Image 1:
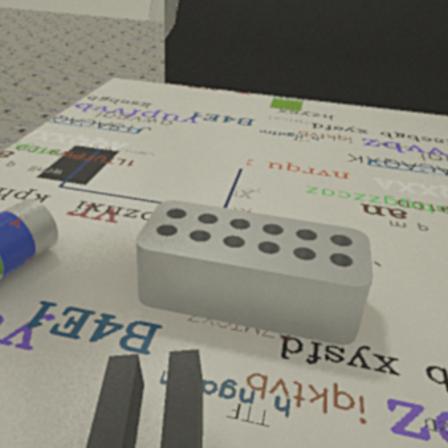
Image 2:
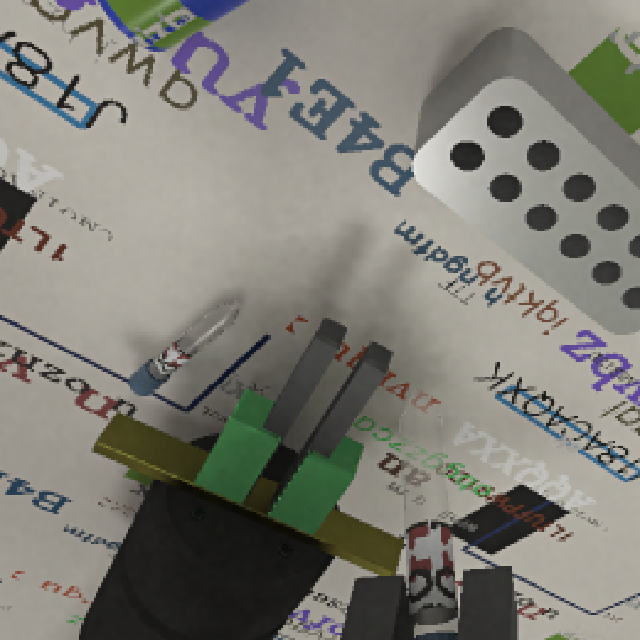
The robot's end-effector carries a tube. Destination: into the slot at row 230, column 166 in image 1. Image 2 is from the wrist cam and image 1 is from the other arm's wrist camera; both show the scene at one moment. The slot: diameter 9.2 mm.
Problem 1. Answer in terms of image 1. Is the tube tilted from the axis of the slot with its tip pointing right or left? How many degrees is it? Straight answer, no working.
9.5 degrees left
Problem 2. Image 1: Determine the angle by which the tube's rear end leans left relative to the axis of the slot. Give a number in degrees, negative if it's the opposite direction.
-9.5
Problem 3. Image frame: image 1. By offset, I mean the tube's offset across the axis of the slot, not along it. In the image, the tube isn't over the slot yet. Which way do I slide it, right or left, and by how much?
Right, 4 mm
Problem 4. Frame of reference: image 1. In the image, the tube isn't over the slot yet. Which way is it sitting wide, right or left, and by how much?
Left, 4 mm
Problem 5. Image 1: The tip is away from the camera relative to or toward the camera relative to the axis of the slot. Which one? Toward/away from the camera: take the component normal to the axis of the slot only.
Toward
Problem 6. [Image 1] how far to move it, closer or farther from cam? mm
farther, 10 mm
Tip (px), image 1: (157, 44)
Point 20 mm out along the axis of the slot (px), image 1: (167, 188)
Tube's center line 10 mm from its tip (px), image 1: (162, 11)
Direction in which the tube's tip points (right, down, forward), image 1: [-0.21, 0.82, 0.53]
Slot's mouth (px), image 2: (467, 156)
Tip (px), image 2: (418, 390)
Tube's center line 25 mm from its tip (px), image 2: (426, 499)
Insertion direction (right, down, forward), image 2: [-0.01, -0.70, 0.71]
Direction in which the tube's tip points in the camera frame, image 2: [-0.13, -0.78, 0.61]
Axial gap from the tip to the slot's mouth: 78 mm
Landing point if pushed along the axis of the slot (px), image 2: (440, 178)
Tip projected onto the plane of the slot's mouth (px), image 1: (158, 243)
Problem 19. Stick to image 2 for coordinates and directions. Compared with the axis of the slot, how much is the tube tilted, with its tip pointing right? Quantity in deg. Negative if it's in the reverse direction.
-7.8
